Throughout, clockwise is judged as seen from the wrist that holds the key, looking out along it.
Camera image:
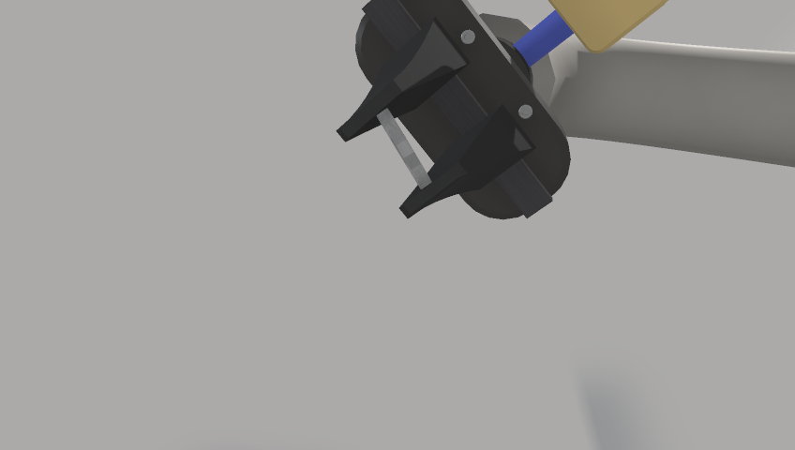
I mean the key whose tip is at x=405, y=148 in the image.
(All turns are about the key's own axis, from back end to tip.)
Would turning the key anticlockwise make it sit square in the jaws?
no
